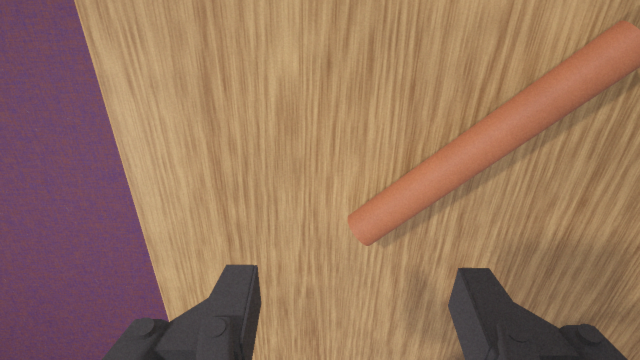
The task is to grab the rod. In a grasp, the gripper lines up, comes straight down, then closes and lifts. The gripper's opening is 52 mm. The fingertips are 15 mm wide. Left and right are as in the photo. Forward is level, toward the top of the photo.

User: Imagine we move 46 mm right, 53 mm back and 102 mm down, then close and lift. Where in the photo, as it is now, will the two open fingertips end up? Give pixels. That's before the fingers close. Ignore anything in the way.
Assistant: (374, 210) and (467, 211)

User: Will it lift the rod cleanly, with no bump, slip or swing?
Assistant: No.

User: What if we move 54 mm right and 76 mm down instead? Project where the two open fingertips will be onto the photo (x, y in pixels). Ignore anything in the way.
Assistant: (409, 149) and (530, 150)

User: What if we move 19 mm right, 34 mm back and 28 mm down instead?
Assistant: (327, 289) and (465, 291)

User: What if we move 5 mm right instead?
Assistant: (279, 284) and (472, 287)

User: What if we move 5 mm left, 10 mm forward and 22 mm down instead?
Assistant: (250, 205) and (423, 208)

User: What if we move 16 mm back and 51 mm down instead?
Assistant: (280, 213) and (410, 215)

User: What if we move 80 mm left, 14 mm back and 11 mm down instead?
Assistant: (13, 288) and (179, 290)
